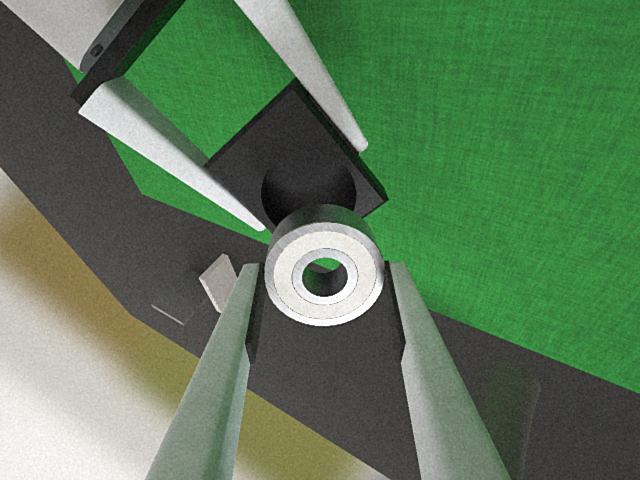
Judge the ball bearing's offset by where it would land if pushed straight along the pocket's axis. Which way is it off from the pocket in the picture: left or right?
Right

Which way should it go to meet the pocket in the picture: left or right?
Left

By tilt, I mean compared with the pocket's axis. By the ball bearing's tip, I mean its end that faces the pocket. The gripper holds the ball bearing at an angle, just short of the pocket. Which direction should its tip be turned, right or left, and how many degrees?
Right, 2 degrees

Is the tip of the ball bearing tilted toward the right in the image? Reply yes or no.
no

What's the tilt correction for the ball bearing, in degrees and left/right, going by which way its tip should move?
2° right

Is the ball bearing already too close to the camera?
No

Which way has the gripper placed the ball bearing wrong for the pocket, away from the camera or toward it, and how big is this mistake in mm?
Away from the camera, 11.7 mm.

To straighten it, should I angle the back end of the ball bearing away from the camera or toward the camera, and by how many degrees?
Away from the camera, 4 degrees
